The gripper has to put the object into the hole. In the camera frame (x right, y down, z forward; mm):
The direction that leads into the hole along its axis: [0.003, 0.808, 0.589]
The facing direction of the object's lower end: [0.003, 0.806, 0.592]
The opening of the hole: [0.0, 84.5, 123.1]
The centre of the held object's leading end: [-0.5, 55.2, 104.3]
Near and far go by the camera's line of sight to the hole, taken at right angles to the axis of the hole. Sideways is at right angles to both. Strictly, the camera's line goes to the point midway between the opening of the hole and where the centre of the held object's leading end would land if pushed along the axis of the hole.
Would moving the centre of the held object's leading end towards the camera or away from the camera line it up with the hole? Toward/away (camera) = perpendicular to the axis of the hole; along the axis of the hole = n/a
Towards

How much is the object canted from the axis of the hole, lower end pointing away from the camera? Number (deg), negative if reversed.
0

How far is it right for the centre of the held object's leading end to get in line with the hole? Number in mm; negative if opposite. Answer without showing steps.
0
